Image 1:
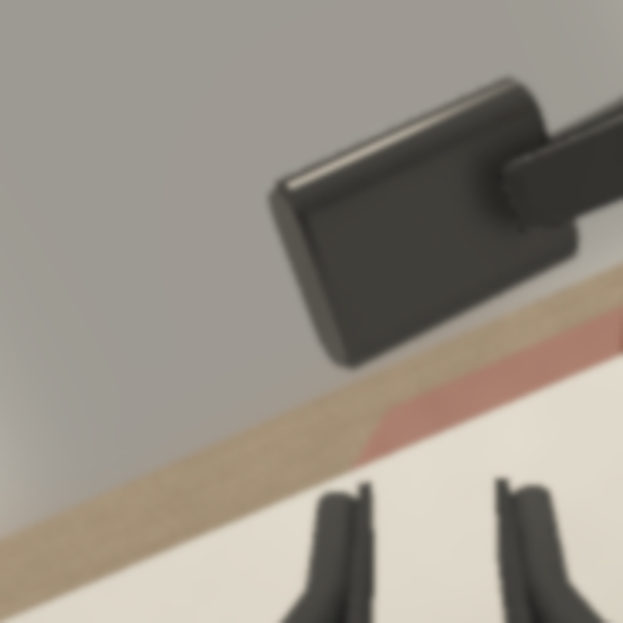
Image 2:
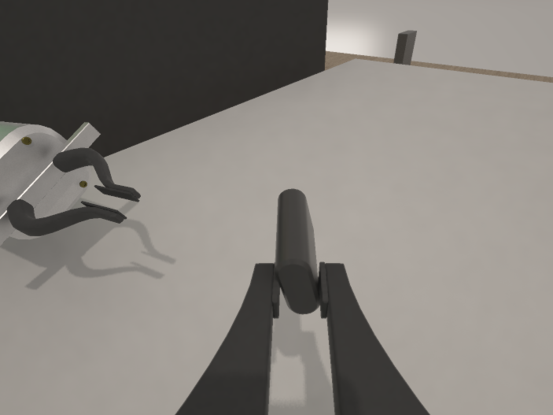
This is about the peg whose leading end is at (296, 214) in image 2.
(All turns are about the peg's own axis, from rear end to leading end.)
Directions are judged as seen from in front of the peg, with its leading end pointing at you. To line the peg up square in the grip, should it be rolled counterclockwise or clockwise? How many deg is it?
Counterclockwise, 12.3°

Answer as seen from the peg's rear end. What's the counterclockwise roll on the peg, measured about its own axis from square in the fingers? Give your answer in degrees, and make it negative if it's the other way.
12.3

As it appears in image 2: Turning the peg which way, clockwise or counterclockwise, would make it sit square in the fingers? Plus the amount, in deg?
Clockwise, 12.3°

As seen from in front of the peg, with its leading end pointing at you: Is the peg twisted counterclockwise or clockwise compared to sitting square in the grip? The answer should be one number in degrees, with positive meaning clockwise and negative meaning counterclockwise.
12.3
